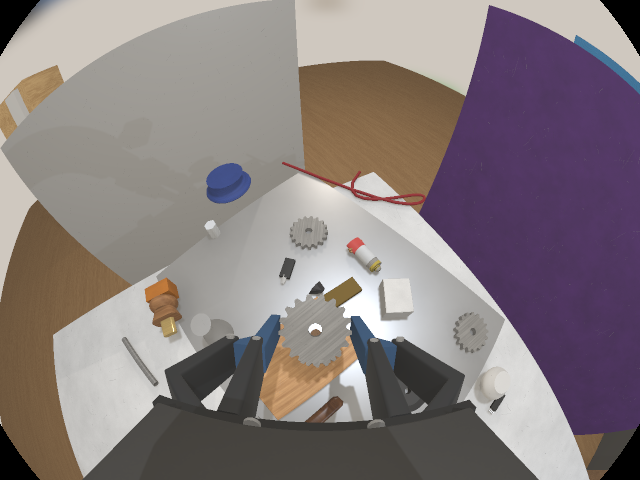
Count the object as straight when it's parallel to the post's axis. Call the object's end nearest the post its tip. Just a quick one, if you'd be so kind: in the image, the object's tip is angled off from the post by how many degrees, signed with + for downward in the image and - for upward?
-17°

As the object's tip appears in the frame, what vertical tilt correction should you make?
Tip tilted down

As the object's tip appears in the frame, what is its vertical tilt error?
Tip tilted up
